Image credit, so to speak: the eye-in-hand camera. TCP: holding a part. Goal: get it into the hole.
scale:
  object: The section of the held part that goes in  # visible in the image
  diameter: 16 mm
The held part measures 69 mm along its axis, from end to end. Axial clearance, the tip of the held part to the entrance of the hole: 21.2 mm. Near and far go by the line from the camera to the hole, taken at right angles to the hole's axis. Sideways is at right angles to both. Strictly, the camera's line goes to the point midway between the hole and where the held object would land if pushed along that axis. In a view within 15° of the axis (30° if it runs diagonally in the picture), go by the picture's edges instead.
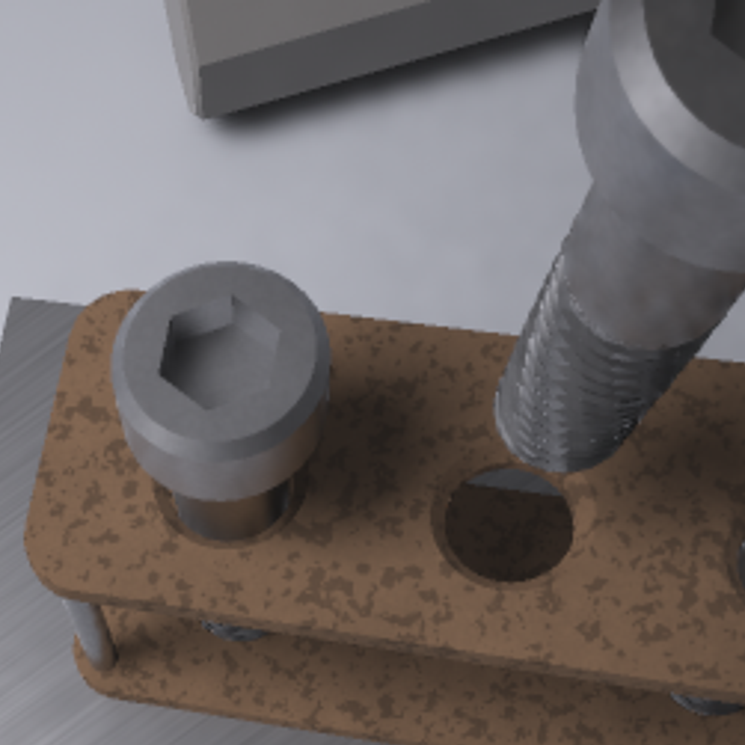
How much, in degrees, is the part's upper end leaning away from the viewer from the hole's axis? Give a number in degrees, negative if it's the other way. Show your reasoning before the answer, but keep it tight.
If it were straight, the part would be seen about 32° from end-on
It's seen about 23° from end-on
Its upper end leans 32 - 23 = 9° toward the viewer, so its tip points away from the viewer
=> -9

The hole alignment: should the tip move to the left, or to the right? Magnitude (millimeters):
1.3 mm left

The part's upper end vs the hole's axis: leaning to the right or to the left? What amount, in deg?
5 degrees right

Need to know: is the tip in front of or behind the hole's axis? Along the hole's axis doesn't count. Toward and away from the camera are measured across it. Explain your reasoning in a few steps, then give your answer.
Tip at [563, 407], hole at [512, 515]
Gap along the axis ≈ 21.2 mm
Pushed straight in, it lands at [530, 495]
Its miss has a component of 24.0 px away from the viewer
Scale that way ≈ 7.34 px/mm
Offset = 24.0 / 7.34 = 3.3 mm
=> Behind
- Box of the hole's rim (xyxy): [446, 454, 579, 576]
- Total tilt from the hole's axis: 10 degrees
